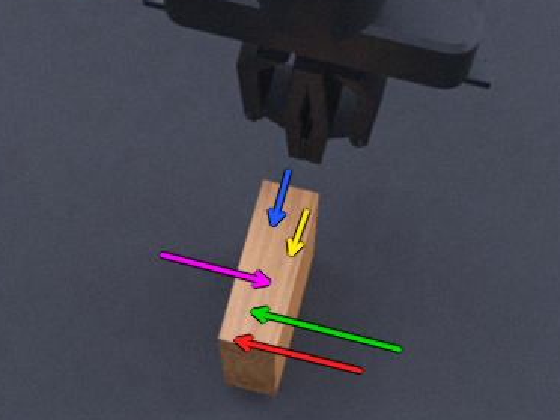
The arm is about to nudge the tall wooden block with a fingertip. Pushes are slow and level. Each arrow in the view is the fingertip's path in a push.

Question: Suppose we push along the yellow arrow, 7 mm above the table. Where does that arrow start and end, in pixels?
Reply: From (306, 211) to (291, 253)

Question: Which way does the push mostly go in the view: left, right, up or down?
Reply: down

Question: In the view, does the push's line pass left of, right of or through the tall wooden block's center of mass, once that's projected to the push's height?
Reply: Through it

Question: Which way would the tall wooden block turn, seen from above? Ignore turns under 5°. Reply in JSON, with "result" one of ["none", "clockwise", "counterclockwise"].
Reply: {"result": "none"}
